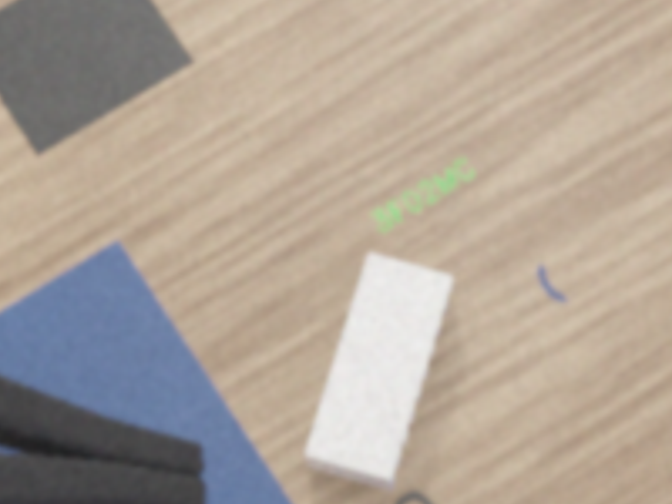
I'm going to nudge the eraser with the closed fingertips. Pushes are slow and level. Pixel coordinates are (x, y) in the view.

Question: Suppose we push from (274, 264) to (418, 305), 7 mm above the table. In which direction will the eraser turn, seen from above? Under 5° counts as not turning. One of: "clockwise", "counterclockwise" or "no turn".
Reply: clockwise
